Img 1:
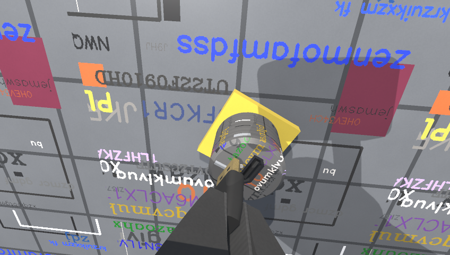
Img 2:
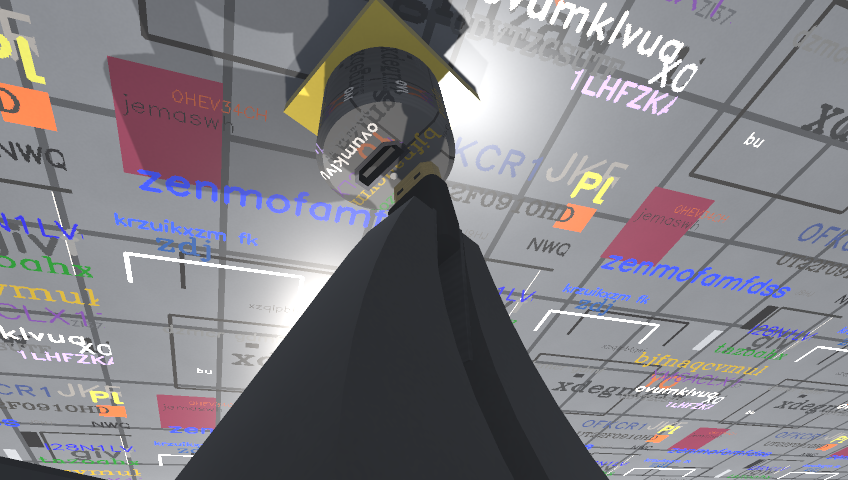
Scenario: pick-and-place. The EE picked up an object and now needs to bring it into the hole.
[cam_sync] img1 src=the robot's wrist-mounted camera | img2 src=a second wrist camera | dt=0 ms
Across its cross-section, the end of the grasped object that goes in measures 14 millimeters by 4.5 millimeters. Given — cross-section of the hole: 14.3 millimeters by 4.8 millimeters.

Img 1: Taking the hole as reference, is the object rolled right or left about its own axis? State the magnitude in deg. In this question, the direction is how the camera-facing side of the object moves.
1 degree right
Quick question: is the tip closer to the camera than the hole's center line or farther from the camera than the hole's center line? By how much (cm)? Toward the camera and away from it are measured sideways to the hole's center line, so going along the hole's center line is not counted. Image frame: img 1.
0.2 cm closer
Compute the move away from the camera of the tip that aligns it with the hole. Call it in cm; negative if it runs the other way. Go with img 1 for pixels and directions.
0.2
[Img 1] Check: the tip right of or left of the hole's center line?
Left
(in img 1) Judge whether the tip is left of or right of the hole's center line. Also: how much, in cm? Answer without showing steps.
0.9 cm left
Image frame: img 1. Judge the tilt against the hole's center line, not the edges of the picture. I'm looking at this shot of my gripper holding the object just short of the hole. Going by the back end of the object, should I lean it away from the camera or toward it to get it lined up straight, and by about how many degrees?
Toward the camera, 3°
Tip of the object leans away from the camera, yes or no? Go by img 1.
No
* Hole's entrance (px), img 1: [250, 171]
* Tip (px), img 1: [230, 169]
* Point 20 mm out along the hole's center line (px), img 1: [251, 203]
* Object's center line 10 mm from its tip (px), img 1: [228, 185]
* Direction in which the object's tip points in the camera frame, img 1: [0.10, -0.50, 0.86]
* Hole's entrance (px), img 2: [378, 164]
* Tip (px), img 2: [413, 179]
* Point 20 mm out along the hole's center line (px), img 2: [380, 214]
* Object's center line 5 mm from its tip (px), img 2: [415, 190]
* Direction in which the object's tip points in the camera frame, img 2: [-0.13, -0.64, 0.76]
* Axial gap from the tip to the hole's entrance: 0.2 cm
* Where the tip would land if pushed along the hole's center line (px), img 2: [412, 175]
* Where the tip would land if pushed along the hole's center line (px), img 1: [230, 166]
